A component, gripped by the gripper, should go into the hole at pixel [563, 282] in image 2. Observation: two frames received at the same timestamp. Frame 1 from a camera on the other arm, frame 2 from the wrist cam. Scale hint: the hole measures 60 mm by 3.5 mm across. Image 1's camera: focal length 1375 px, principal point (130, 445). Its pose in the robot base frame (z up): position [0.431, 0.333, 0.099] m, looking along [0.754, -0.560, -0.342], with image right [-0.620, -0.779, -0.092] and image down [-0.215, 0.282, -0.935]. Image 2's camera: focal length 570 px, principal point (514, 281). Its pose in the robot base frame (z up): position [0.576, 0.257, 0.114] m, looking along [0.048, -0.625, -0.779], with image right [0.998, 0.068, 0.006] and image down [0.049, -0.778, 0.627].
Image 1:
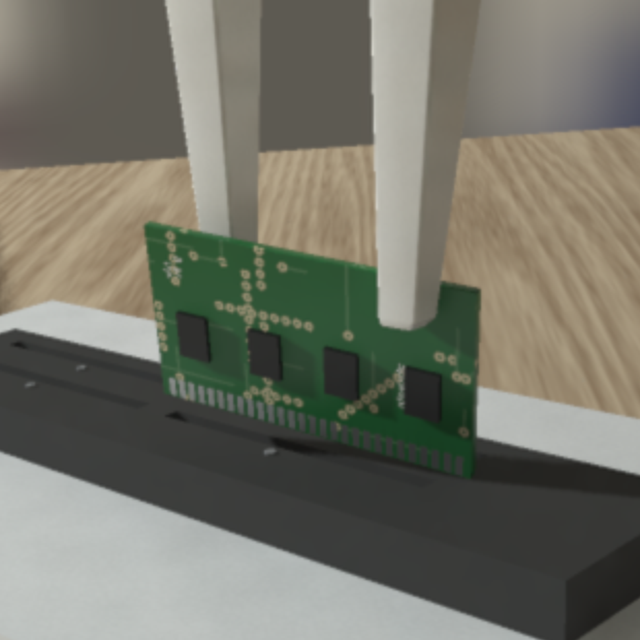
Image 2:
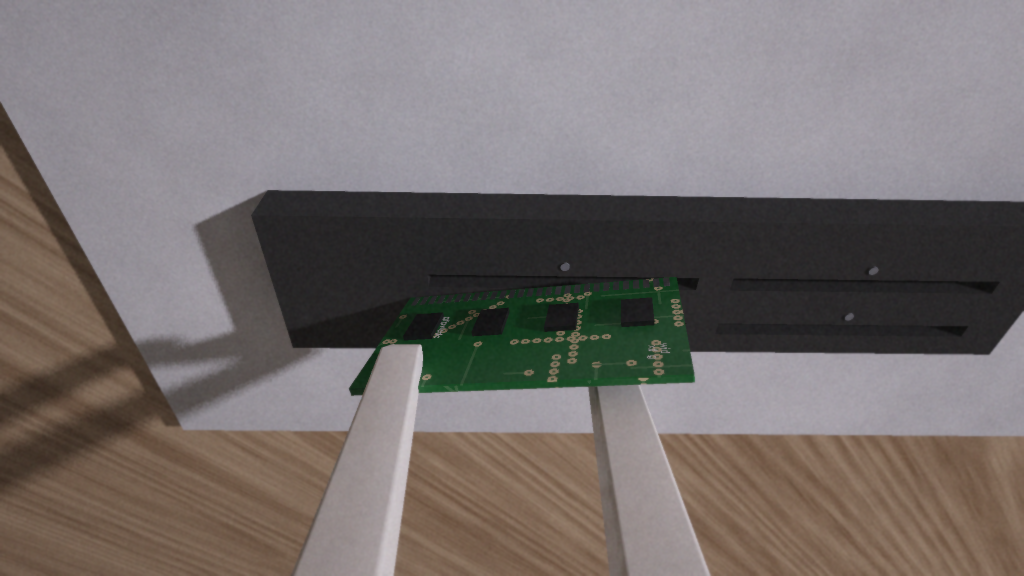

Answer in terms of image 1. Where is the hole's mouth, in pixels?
(288, 445)
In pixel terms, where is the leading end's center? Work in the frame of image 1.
(310, 431)
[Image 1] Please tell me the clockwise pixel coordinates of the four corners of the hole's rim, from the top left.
(163, 416), (177, 410), (436, 480), (422, 487)
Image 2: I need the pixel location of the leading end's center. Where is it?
(537, 290)
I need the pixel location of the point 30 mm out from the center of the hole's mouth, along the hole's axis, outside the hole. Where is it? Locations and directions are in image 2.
(575, 386)
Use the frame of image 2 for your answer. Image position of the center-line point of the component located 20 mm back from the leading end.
(522, 341)
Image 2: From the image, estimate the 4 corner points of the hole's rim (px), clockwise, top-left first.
(427, 274), (699, 278), (695, 290), (428, 287)
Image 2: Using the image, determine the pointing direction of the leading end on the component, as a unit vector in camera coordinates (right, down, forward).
[0.17, -0.45, 0.88]
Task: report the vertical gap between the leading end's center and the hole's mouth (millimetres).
4
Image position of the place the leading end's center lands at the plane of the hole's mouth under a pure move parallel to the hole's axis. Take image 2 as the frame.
(536, 279)
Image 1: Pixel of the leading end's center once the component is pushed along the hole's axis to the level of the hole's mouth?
(311, 454)
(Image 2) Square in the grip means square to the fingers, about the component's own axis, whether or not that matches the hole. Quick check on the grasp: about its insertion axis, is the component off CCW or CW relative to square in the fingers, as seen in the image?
CCW
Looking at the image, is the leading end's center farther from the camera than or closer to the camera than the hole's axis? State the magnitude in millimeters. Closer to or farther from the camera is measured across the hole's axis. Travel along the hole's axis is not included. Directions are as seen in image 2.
2 mm closer
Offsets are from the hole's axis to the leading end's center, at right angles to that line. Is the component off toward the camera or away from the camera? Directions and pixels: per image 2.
toward the camera
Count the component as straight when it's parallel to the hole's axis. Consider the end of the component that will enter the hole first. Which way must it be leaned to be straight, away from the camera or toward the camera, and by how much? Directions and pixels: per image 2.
Toward the camera, 12°
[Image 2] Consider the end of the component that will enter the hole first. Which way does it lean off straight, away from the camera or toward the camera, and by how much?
Away from the camera, 12°
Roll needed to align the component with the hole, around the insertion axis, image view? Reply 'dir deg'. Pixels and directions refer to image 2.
cw 12
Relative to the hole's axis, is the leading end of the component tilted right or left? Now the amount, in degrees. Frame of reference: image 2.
9° right
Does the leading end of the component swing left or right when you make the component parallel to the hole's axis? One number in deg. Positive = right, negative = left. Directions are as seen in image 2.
-9
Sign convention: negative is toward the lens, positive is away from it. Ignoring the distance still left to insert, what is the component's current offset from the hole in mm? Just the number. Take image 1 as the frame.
-5
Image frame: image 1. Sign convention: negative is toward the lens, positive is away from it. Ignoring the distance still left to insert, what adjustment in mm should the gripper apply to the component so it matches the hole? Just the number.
5
